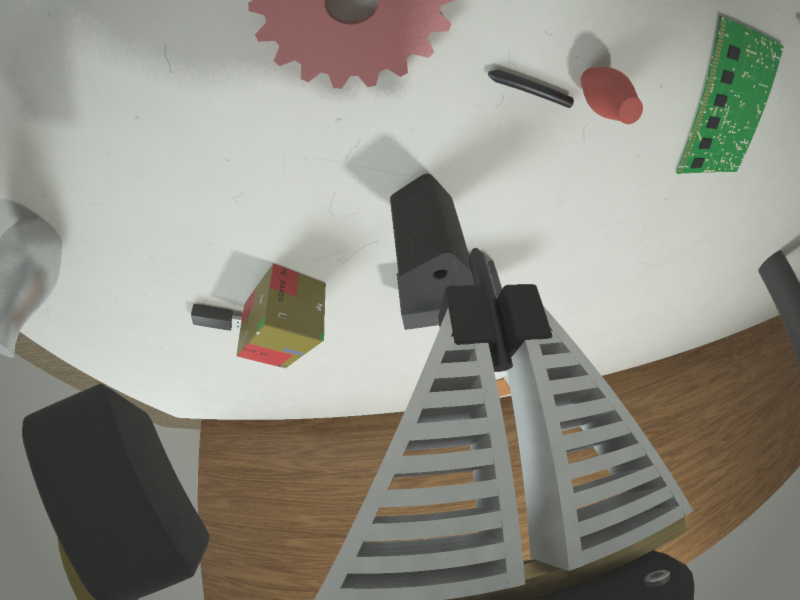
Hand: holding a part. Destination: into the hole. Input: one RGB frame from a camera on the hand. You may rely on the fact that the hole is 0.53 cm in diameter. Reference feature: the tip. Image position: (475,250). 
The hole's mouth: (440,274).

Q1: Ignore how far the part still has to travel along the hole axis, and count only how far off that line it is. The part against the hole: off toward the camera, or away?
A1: toward the camera
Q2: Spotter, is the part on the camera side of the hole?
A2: Yes
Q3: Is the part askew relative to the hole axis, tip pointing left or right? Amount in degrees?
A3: Right, 2 degrees
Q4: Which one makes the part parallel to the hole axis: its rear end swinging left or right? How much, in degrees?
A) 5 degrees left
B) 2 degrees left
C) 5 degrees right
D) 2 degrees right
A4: D
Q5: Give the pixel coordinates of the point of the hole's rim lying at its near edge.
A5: (439,270)
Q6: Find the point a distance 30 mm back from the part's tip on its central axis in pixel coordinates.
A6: (497,343)
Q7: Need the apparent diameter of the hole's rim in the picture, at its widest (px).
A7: 15 px
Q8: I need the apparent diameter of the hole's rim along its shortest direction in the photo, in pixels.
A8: 8 px
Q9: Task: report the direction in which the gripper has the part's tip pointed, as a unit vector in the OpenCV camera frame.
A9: [-0.06, -0.83, 0.55]
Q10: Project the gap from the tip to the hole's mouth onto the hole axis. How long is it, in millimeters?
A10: 9 mm
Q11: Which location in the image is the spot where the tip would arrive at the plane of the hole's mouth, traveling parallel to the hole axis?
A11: (468,227)
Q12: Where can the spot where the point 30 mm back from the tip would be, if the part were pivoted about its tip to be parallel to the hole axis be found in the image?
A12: (501,344)
